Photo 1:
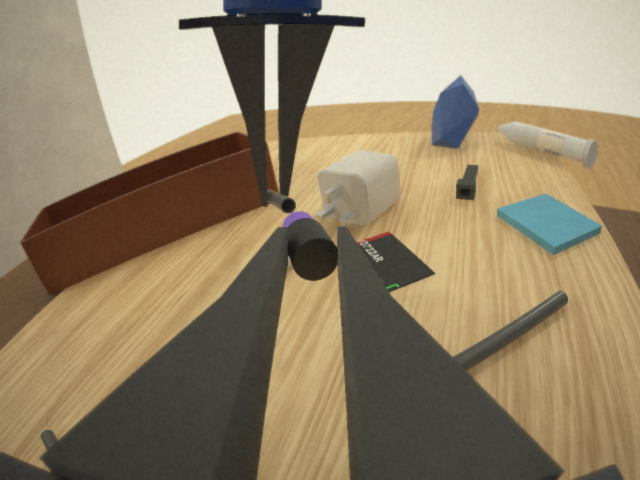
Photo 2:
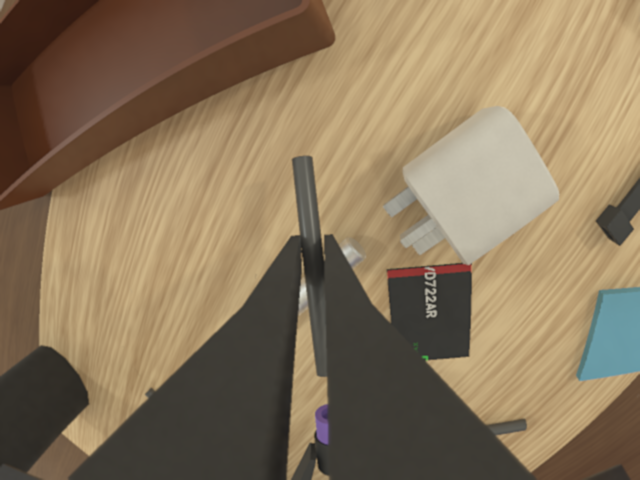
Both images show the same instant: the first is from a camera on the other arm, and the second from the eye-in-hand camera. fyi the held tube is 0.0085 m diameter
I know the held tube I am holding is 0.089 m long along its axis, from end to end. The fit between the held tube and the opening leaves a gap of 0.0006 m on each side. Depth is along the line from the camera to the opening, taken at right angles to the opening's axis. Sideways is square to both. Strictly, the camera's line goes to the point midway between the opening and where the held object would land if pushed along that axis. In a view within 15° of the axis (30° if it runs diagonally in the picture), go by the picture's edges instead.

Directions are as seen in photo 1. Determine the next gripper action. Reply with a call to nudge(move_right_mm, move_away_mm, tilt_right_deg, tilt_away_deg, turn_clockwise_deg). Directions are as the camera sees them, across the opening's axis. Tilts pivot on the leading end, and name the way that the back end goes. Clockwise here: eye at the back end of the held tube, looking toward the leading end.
nudge(-0.4, 3.0, 7, -9, 0)
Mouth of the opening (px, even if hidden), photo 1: (298, 226)
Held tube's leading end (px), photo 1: (288, 205)
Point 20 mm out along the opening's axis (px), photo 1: (291, 213)
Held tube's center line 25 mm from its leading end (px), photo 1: (280, 201)
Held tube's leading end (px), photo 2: (326, 373)
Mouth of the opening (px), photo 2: (331, 413)
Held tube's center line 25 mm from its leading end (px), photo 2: (319, 316)
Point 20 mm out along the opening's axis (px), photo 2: (329, 378)
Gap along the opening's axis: 24.8 mm
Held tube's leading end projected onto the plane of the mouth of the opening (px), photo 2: (329, 417)
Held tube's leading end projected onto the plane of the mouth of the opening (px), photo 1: (296, 221)
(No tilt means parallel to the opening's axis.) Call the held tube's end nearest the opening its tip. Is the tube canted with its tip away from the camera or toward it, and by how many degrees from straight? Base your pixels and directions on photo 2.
Tip toward the camera, 11°
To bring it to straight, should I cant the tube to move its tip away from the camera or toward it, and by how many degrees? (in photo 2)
Tip away from the camera, 11°
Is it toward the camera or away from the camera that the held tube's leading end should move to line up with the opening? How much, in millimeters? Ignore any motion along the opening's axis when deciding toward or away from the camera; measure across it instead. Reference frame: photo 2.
Away, 2.8 mm
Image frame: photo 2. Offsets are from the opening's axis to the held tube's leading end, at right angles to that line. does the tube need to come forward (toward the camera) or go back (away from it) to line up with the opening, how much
back, 2.8 mm
